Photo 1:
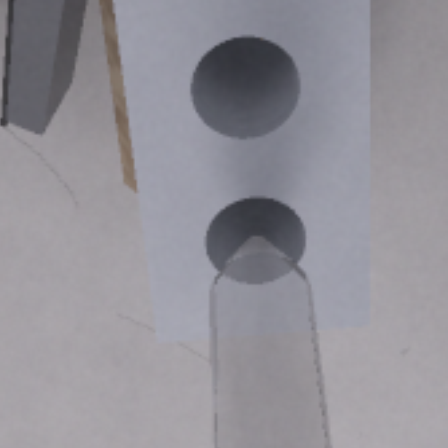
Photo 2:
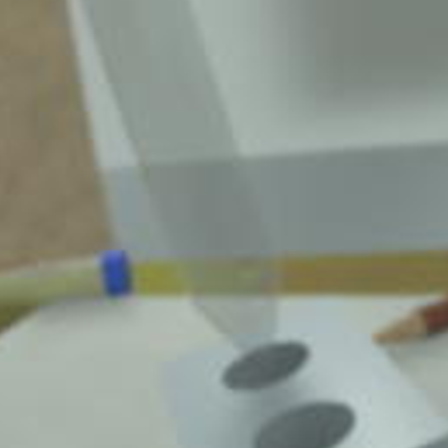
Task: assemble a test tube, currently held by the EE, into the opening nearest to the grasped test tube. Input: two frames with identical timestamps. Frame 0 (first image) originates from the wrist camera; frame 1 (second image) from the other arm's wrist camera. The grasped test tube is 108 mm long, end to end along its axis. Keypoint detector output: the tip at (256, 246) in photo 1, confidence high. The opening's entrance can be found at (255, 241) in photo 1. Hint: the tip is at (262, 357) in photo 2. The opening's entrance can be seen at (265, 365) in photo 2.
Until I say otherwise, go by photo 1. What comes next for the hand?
It's lined up and straight, so guide it straight in.
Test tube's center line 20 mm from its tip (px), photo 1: (262, 322)
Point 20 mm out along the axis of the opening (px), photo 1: (262, 316)
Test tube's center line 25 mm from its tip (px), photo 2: (211, 220)
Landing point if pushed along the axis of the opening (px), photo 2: (265, 365)
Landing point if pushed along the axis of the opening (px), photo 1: (255, 241)
